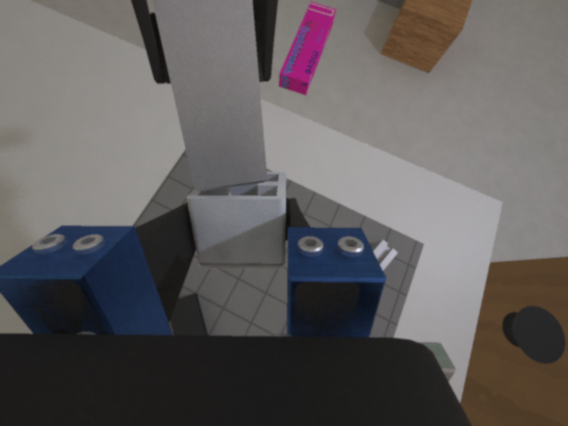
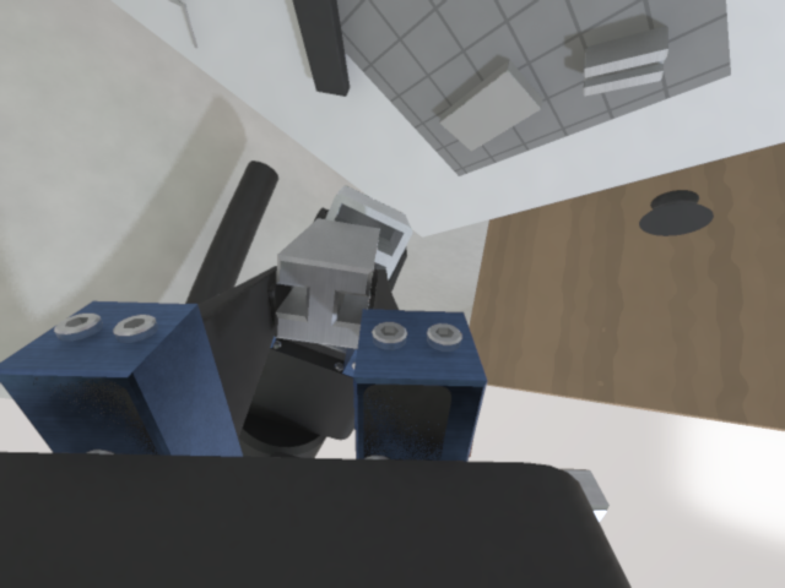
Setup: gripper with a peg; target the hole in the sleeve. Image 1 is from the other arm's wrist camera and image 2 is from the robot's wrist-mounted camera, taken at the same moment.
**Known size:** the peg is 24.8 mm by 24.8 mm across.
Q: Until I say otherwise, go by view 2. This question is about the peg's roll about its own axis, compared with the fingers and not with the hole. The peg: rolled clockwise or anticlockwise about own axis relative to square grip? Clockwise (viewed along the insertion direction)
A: clockwise

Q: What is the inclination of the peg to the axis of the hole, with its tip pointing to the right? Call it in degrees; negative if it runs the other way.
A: 3

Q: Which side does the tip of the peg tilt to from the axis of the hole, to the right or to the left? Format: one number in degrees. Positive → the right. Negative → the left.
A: 3

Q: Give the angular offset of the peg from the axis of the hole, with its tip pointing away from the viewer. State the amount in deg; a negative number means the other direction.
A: 1

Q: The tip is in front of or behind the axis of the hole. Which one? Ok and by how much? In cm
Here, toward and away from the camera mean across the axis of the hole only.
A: 0.2 cm behind

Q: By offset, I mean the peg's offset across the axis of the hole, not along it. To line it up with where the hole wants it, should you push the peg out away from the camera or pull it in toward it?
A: Pull in

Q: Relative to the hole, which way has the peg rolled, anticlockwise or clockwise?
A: anticlockwise

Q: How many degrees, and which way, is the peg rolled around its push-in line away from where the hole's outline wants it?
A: 17° counterclockwise.

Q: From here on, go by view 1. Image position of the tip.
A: [229, 178]

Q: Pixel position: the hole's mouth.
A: [243, 183]

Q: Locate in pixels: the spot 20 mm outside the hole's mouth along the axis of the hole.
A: [239, 131]

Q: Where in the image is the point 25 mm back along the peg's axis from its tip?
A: [219, 108]

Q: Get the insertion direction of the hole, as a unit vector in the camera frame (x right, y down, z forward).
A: [0.00, 0.91, 0.42]

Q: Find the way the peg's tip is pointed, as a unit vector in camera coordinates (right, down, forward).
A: [0.05, 0.90, 0.43]

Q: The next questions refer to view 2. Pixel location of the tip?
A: [346, 252]

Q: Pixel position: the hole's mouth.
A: [359, 248]

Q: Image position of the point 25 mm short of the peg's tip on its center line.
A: [336, 272]

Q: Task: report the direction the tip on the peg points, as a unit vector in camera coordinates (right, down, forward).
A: [0.00, -0.39, 0.92]

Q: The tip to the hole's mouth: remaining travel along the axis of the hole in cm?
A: 0.3 cm

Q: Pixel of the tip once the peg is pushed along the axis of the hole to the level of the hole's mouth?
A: [346, 250]

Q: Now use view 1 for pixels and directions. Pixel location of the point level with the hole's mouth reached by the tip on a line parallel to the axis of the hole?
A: [230, 185]
